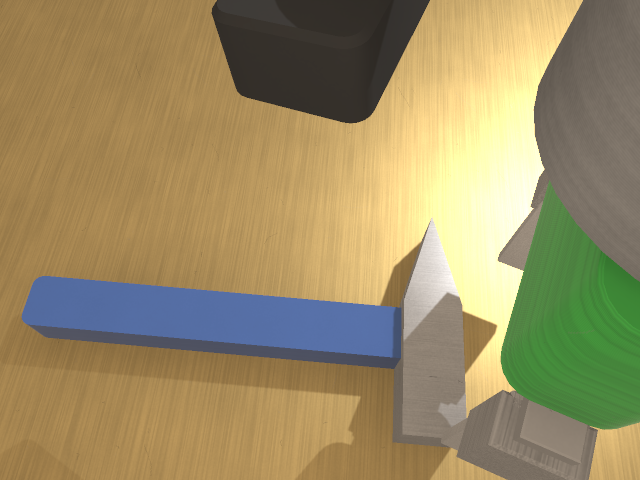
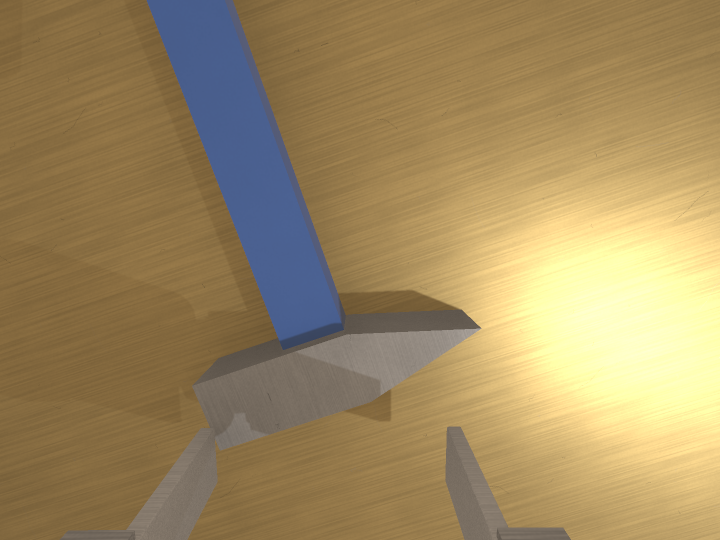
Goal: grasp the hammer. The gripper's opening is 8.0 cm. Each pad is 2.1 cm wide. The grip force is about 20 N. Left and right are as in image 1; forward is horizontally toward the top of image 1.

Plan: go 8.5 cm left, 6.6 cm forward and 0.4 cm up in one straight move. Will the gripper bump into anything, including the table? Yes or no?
No
